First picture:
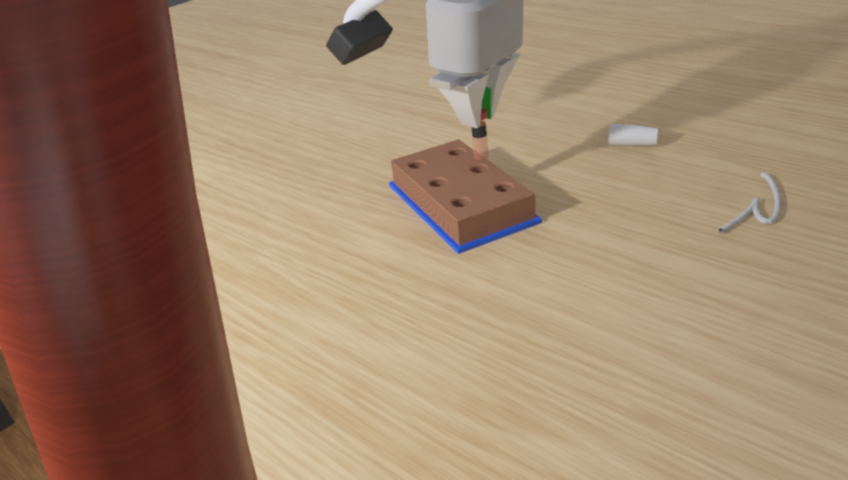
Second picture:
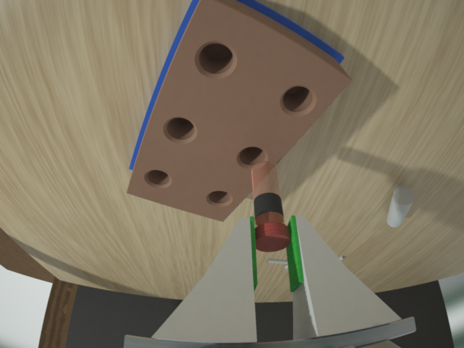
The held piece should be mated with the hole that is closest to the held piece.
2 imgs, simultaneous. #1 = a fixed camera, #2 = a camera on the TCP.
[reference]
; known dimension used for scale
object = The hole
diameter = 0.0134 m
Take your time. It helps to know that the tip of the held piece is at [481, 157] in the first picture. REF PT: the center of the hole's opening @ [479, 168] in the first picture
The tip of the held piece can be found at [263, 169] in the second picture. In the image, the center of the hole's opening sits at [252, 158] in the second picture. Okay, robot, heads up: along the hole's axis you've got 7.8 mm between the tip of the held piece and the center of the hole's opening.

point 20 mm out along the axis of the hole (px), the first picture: [477, 146]
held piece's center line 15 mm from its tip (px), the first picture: [480, 140]
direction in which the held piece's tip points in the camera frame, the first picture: [0.13, 0.84, 0.52]
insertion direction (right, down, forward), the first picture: [0.10, 0.83, 0.55]
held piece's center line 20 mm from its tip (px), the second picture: [267, 201]
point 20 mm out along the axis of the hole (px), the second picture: [254, 188]
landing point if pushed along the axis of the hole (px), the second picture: [262, 158]
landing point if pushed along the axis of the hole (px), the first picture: [482, 165]
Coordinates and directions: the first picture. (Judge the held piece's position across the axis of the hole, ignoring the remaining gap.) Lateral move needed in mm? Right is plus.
-3 mm
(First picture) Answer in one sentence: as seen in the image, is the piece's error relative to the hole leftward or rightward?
Its error is rightward.
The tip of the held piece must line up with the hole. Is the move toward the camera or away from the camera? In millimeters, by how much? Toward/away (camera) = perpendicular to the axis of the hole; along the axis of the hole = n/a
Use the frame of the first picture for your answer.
toward, 4 mm
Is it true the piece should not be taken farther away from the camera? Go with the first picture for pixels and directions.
Yes
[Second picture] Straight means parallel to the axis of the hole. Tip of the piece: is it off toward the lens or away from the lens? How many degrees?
Away from the lens, 2°
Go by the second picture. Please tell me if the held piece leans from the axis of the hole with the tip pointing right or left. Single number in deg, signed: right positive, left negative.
-1
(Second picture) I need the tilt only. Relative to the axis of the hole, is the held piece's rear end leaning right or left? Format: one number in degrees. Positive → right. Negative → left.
1
